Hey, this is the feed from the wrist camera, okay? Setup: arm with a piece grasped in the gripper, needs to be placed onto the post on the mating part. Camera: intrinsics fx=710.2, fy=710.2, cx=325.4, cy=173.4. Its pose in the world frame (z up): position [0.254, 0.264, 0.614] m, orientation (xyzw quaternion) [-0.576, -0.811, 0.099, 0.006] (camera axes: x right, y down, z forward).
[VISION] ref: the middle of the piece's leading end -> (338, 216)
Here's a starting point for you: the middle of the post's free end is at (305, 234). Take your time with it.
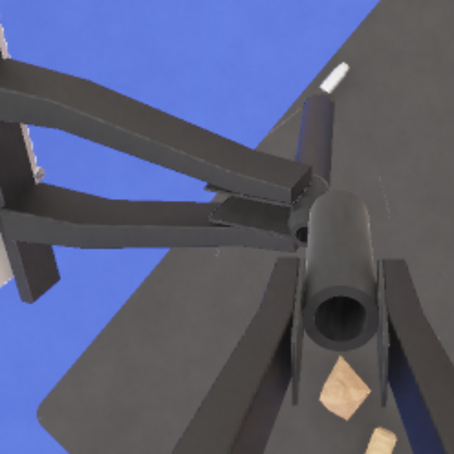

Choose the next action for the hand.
Swing the piece's back end 6 degrees away from the camera, pivoting on its leading end. Shift the piece 8.3 mm left and 6.8 mm away from the camera. Then guide it straight on.

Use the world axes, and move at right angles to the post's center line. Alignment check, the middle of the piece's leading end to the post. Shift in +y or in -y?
-y

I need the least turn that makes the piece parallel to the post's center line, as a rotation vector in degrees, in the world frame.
[-1, 6, -1]

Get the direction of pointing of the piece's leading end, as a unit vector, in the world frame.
[-0.46, -0.25, -0.85]

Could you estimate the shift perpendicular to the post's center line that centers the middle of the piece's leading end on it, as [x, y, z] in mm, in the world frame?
[7.6, -6.9, -3.1]
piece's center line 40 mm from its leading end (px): (340, 300)
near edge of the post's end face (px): (306, 222)
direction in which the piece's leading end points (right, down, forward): [0.01, -0.37, 0.93]
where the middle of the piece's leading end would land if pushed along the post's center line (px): (338, 214)
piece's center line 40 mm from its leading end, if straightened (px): (335, 317)
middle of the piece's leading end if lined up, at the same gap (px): (305, 236)
